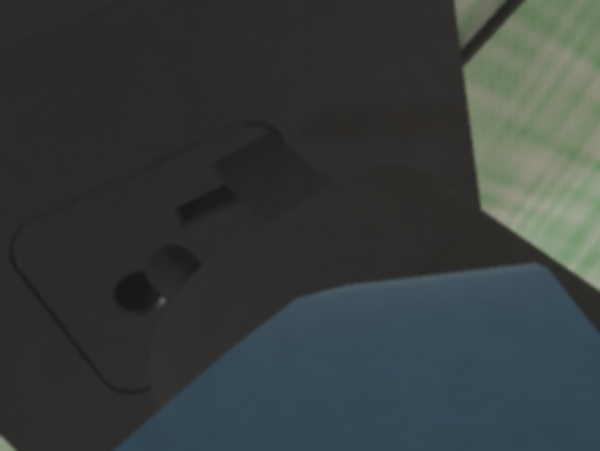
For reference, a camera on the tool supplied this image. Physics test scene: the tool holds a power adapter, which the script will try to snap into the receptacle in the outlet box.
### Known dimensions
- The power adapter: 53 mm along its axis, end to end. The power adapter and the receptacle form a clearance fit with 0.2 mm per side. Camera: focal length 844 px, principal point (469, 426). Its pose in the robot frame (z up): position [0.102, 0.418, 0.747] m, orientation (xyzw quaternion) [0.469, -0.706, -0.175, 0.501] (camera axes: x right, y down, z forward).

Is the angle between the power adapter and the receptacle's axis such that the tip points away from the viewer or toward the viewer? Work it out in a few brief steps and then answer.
If it were straight, the power adapter would be seen about 39° from end-on
It's seen about 38° from end-on
Its back end leans 39 - 38 = 1° toward the viewer, so its tip points away from the viewer
Answer: Away
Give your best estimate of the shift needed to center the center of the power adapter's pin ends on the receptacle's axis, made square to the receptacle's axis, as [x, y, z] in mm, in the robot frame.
[-8.7, 3.7, 0.9]
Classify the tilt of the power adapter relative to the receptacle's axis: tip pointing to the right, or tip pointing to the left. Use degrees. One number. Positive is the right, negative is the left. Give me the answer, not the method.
-7
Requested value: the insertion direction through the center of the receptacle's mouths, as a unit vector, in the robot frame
[-0.10, 0.00, -0.99]
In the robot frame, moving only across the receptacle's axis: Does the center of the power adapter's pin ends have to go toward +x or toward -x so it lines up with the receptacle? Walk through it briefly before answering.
Move to the right ≈ -4.5 mm, along [0.09, -1.00, -0.01]
Move away from the viewer ≈ 8.3 mm, along [-0.99, -0.09, 0.10]
x: -4.5 × 0.09 + 8.3 × -0.99 = -8.6 mm
Answer: -x
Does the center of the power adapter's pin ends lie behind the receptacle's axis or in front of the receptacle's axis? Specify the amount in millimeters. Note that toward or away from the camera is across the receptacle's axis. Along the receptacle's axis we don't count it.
8.3 mm in front
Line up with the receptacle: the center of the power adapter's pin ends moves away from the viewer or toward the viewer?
Away
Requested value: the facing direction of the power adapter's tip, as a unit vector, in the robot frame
[-0.15, 0.12, -0.98]
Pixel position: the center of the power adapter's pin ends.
(220, 233)
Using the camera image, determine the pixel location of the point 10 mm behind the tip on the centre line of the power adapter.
(272, 283)
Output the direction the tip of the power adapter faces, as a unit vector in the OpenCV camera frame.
[-0.63, -0.57, 0.53]
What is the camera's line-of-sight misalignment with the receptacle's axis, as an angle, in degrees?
40
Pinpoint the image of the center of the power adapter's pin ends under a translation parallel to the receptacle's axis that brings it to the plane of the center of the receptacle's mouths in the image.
(190, 191)
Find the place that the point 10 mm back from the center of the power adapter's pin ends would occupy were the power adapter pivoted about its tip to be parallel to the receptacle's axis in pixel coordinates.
(262, 293)
